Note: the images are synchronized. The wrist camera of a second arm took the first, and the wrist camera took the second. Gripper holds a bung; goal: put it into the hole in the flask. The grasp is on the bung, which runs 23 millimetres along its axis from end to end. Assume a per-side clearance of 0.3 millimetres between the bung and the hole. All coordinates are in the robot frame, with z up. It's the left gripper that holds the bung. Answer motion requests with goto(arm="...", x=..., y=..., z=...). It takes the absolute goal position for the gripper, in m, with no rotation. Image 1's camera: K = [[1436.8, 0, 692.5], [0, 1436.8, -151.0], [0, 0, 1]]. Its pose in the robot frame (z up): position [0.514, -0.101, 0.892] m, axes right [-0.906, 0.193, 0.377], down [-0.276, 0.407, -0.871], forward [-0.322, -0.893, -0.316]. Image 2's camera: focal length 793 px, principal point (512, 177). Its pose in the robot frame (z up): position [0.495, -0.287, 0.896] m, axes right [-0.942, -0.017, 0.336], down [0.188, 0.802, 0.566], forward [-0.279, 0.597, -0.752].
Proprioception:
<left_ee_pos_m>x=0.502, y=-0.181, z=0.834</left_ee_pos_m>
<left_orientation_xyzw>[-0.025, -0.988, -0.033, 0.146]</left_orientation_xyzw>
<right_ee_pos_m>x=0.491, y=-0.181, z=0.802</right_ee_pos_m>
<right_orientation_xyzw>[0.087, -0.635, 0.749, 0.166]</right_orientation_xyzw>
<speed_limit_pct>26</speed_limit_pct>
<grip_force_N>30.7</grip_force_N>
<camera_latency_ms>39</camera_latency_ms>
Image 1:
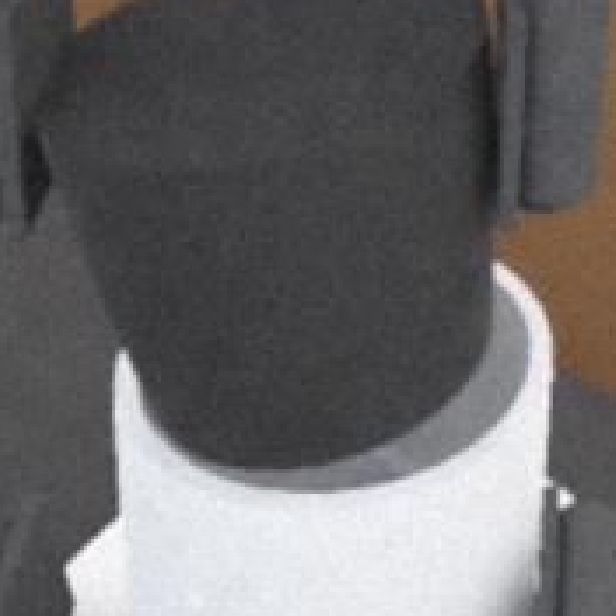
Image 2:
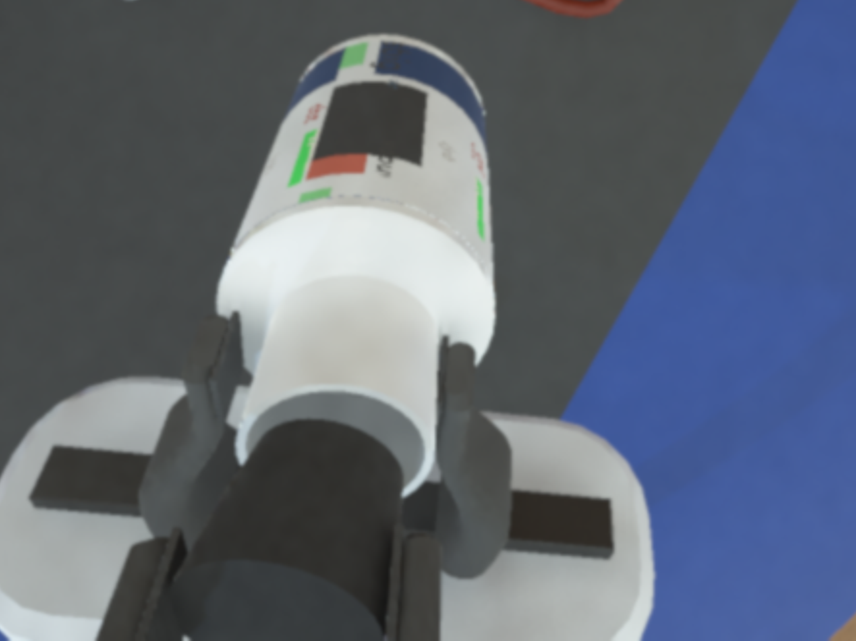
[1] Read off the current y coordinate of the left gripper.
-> -0.181
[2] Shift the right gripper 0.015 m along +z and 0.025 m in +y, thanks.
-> goto(arm="right", x=0.491, y=-0.156, z=0.817)
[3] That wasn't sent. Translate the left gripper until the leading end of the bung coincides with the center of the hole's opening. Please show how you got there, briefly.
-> Now at x=0.502, y=-0.181, z=0.834
Move by x=-0.002, y=-0.002, z=-0.002
x: 0.502 - 0.002 = 0.500
y: -0.181 - 0.002 = -0.183
z: 0.834 - 0.002 = 0.832
Final answer: goto(arm="left", x=0.500, y=-0.183, z=0.832)
